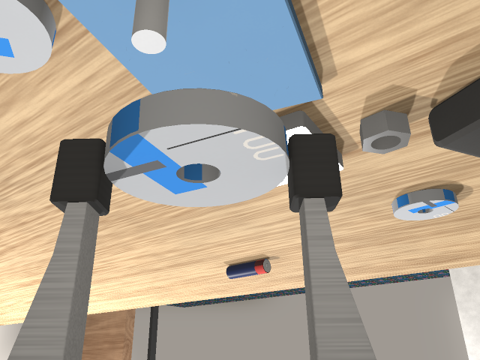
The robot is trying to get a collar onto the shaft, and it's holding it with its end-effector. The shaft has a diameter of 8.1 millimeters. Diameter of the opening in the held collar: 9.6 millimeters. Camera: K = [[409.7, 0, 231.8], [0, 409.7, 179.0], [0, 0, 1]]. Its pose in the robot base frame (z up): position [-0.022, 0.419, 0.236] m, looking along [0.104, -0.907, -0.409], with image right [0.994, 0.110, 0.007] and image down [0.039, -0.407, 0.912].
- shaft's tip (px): [148, 42]
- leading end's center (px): [198, 142]
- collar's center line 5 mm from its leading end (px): [198, 162]
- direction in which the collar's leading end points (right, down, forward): [-0.04, -0.90, 0.42]

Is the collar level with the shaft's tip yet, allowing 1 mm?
no
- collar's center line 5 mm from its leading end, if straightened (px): [197, 162]

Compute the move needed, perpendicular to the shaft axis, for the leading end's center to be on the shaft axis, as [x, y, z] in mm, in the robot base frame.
[-12.4, 3.8, 0.0]

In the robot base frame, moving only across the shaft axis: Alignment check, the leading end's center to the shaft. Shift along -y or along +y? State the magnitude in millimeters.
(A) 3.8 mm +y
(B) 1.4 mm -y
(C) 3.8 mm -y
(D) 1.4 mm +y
A

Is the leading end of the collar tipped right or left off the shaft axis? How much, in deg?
left, 2°

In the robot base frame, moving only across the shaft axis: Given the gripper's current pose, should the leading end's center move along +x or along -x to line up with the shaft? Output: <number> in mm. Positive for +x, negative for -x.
-12.4

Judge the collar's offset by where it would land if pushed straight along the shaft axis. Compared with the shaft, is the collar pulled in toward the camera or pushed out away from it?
Pushed out

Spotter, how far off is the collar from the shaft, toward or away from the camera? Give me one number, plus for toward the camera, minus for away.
-3.0 mm

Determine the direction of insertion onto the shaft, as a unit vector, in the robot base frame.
[0.00, 0.00, -1.00]

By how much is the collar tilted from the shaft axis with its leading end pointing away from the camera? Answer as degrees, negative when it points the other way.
1

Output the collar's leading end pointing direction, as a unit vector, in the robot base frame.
[-0.03, -0.02, -1.00]
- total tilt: 2°
